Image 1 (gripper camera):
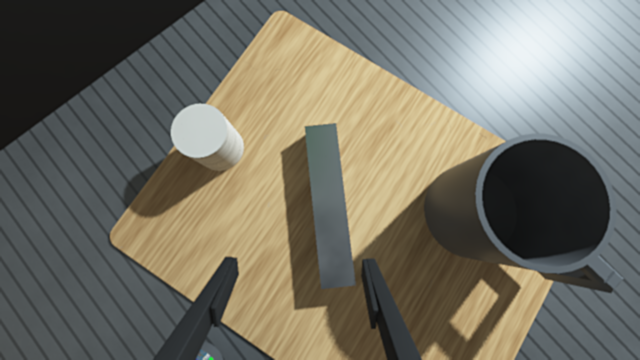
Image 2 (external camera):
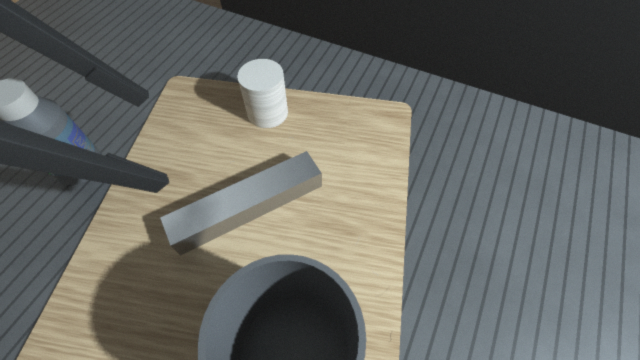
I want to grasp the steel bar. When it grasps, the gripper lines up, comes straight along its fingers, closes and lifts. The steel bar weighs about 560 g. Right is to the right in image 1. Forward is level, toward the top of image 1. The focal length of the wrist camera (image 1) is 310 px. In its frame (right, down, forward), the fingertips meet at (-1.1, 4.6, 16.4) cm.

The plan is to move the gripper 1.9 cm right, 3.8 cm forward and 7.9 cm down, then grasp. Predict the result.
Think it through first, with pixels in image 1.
Open fingertips: (289, 205) and (370, 206)
Their height above the table: 1.4 cm
Way in: clear.
The fingers overlap it by 1.2 cm from their tips.
Width at the pads: 2.7 cm
Once gripped, the pads press on it about 5° from head-on.
Weight: about 560 g
Center of mass: (328, 203)
The pads can hold that.
Answer: It's held firmly, and lifts cleanly.

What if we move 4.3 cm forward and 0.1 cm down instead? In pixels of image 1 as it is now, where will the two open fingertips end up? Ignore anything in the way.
(242, 185) and (359, 186)

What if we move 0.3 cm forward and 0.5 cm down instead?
(241, 258) and (360, 260)

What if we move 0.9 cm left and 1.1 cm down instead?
(226, 263) and (342, 264)

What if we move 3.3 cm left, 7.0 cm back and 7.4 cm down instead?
(214, 353) and (304, 354)
